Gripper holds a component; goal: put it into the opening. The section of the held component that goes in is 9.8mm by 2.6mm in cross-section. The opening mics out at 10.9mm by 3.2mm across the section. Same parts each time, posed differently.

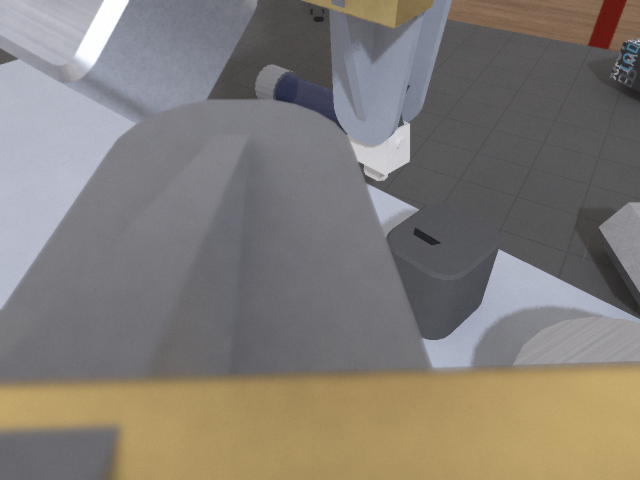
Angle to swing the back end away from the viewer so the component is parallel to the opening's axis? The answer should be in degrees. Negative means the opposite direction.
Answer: -3
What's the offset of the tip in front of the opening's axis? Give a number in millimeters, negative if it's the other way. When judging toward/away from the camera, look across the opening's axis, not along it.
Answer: -15.5
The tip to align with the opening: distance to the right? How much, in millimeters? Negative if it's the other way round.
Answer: 19.5
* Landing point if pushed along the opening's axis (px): (371, 201)
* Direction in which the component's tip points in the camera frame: [-0.05, 0.78, 0.63]

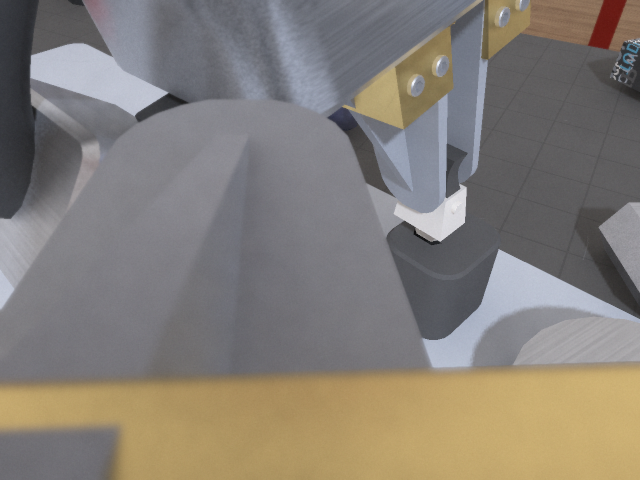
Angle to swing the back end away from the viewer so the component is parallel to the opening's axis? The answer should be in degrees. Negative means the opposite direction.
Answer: 0
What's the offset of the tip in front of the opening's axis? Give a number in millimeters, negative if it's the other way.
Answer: 0.0
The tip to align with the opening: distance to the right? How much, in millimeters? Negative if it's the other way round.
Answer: 0.0
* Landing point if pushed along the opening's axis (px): (425, 237)
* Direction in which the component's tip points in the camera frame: [0.00, 0.74, 0.67]

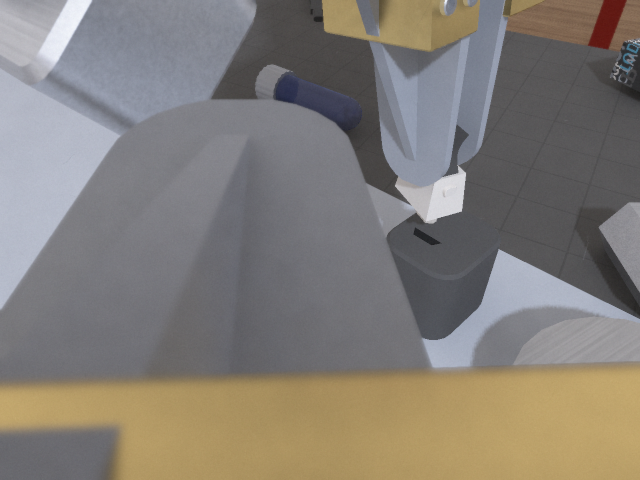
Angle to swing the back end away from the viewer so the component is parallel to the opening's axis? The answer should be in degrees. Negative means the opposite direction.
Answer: 1
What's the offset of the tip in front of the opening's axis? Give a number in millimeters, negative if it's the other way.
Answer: -1.0
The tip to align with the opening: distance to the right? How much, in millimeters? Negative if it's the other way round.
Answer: 1.8
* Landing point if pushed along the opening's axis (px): (420, 234)
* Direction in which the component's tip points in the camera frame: [-0.04, 0.73, 0.69]

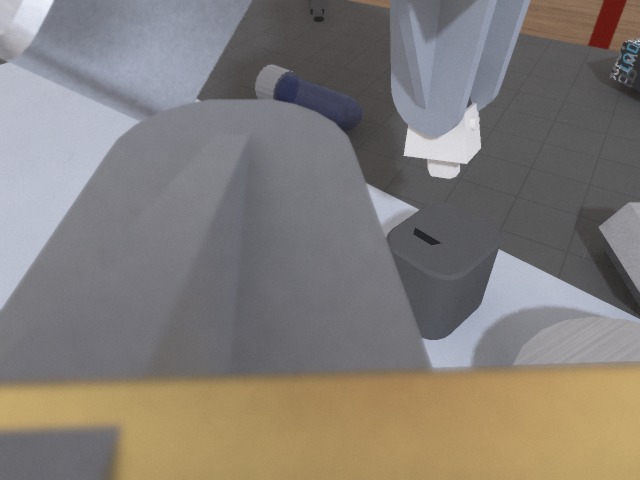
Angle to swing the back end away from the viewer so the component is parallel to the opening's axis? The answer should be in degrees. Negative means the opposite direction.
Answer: -10
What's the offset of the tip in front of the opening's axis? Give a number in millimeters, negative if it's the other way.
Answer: 0.8
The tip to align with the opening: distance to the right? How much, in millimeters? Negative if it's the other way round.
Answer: -1.3
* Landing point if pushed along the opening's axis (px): (429, 239)
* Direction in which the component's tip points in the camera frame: [0.08, 0.87, 0.49]

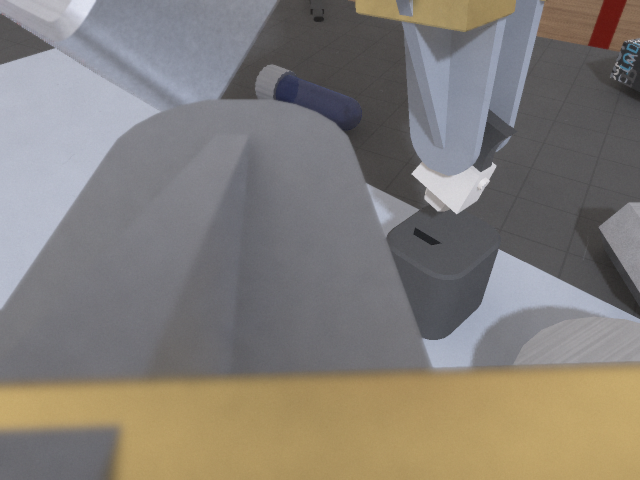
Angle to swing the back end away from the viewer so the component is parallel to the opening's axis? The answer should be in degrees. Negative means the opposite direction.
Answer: 0
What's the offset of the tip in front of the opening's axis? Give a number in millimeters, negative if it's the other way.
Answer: -1.8
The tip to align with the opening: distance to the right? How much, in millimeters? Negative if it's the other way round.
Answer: -0.4
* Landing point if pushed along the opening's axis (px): (427, 234)
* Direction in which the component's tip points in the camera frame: [-0.33, 0.64, 0.70]

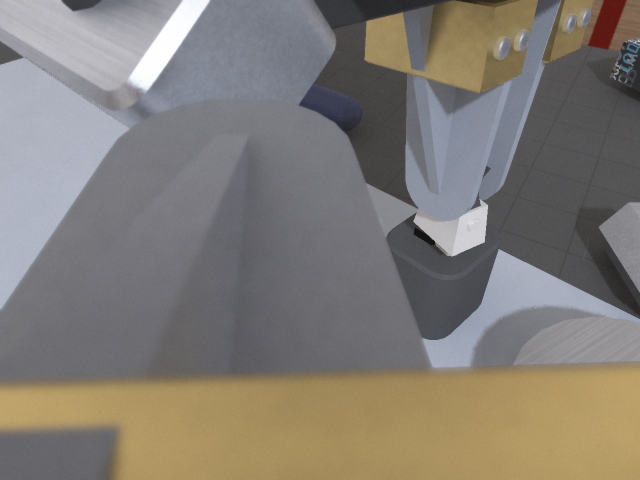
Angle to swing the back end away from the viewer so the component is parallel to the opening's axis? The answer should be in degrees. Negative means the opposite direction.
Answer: 0
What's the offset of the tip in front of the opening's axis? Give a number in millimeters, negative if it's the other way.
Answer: 4.4
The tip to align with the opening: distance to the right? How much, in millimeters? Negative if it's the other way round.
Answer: -6.5
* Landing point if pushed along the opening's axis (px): (443, 250)
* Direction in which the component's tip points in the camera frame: [-0.01, 0.75, 0.66]
